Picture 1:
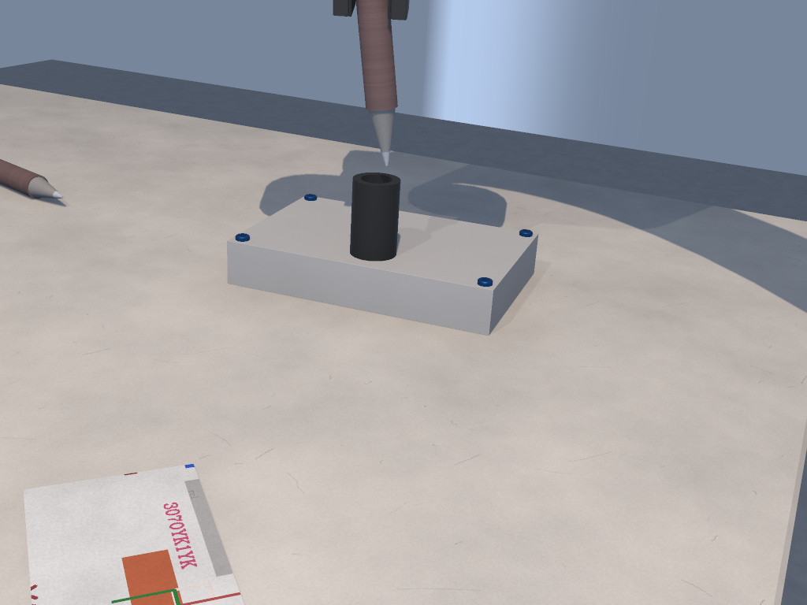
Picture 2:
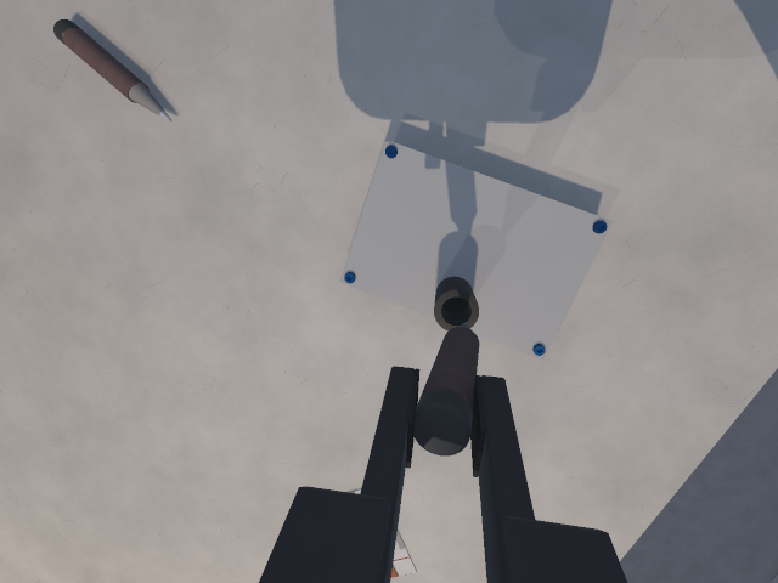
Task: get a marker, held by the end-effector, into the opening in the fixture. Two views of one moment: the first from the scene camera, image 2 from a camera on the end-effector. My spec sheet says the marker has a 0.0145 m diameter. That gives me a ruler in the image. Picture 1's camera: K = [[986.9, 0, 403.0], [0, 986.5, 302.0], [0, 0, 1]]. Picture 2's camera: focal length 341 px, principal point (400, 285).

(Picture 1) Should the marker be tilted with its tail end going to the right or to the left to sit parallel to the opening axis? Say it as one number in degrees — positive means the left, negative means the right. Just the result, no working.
-8

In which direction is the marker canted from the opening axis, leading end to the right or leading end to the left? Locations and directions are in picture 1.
Right

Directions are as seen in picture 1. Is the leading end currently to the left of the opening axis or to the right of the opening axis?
Right

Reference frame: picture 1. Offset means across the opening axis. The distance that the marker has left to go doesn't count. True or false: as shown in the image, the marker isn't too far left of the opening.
True

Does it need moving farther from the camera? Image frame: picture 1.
Yes.

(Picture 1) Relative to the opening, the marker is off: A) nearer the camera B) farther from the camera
A
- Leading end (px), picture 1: (386, 165)
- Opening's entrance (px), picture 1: (376, 178)
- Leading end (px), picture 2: (465, 323)
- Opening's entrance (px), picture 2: (456, 311)
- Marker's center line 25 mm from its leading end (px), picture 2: (461, 342)
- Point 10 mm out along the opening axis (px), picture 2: (457, 317)
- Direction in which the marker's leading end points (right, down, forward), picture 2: [0.25, -0.19, 0.95]
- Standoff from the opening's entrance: 0.77 cm
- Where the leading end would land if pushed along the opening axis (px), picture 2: (465, 319)
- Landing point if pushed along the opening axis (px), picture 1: (385, 181)

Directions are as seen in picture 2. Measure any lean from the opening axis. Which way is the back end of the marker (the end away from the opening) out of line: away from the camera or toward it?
Toward it

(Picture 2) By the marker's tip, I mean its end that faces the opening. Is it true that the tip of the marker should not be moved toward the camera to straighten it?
No
